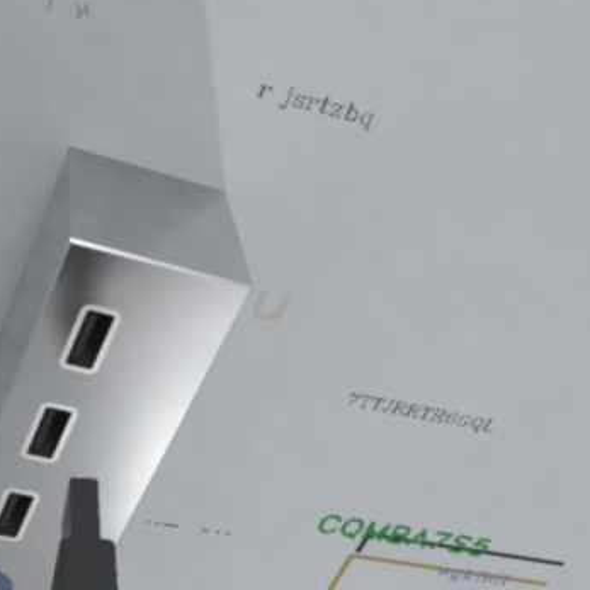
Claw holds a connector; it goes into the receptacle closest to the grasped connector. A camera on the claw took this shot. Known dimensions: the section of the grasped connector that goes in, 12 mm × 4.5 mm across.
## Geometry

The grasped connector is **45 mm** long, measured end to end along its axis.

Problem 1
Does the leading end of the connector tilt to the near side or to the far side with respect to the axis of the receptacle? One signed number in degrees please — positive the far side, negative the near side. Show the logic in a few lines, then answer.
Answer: If it were straight, the connector would be seen about 50° from end-on
It's seen about 52° from end-on
Its tail end leans 52 - 50 = 2° to the far side, so its leading end points to the near side
Answer: -2
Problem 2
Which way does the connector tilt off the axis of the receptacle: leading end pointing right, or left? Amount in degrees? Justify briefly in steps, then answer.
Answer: Leading end at (79, 501)
10 mm back along its center line: (80, 557)
If it were straight, that would be at (79, 556)
The difference has a component of 0.8 px right
At about 6.68 px/mm, that's 0.8 / 6.68 = 0.1 mm
Its tail end leans asin(0.1 / 10) = 1° that way, so its leading end points left
Answer: left, 1°
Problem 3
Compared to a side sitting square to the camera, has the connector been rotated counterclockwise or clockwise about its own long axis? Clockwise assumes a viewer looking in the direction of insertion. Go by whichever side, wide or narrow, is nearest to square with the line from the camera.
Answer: clockwise
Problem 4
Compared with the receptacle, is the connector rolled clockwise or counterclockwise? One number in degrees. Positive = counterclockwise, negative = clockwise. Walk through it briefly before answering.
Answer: Across its leading end, its midline runs from (65, 501) to (93, 502)
Matched to the receptacle, that would run from (65, 499) to (92, 504)
So it's rolled about 11° counterclockwise
Answer: 11
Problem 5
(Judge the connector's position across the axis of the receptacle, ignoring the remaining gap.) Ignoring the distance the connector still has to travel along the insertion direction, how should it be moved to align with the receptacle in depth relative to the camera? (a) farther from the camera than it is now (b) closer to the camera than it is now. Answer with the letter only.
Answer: a
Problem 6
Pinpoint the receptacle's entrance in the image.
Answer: (49, 433)
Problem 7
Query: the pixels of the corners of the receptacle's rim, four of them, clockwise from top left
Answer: (46, 406), (72, 411), (51, 459), (25, 453)
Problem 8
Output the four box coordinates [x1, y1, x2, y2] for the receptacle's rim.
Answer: [25, 406, 72, 459]
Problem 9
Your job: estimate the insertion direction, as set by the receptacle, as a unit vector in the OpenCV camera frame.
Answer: [-0.07, -0.49, 0.87]
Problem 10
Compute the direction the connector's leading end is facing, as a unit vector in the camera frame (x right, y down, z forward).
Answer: [-0.08, -0.52, 0.85]
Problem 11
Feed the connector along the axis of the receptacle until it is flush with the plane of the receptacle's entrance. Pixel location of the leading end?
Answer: (78, 411)
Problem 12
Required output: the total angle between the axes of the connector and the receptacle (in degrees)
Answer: 2°
